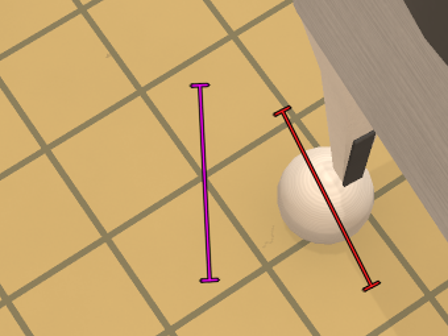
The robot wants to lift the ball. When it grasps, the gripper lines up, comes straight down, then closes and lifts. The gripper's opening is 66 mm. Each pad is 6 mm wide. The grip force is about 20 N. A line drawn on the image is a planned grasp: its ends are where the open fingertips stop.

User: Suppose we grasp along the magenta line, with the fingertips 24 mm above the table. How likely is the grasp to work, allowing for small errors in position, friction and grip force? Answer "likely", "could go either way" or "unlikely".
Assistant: unlikely
